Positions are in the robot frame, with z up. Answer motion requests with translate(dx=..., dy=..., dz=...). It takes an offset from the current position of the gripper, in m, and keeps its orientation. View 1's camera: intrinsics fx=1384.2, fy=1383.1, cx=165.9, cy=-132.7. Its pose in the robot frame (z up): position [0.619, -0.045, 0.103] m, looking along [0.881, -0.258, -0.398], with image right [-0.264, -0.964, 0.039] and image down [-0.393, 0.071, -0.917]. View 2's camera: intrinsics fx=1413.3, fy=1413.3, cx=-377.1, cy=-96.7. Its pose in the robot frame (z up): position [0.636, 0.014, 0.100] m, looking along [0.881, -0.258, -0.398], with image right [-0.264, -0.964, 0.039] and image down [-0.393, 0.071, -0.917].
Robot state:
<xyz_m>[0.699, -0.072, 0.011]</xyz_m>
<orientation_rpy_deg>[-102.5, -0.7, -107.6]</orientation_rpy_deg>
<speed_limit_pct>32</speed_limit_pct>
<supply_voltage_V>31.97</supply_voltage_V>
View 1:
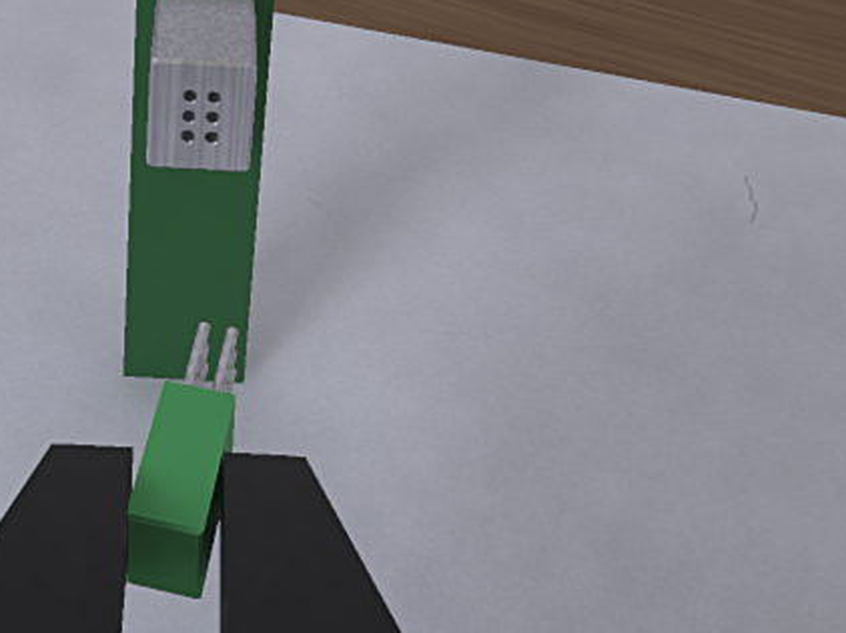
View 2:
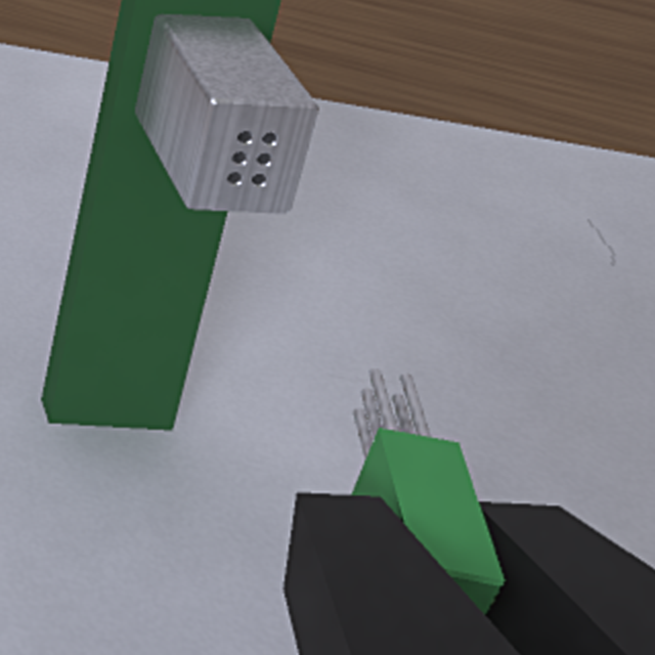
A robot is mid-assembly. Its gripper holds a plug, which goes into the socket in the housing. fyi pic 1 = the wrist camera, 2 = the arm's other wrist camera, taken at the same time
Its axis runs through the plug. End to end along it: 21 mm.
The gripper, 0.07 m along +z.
translate(dx=0.000, dy=0.000, dz=0.070)
